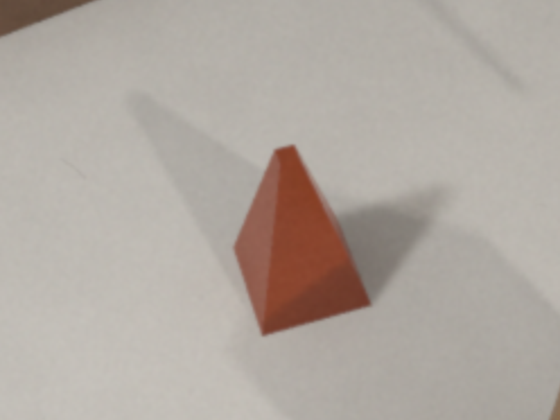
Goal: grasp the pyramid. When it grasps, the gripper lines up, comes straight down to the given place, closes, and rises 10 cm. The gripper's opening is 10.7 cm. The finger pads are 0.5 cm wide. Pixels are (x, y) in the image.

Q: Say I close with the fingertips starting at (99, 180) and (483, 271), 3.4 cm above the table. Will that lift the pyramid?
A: No.
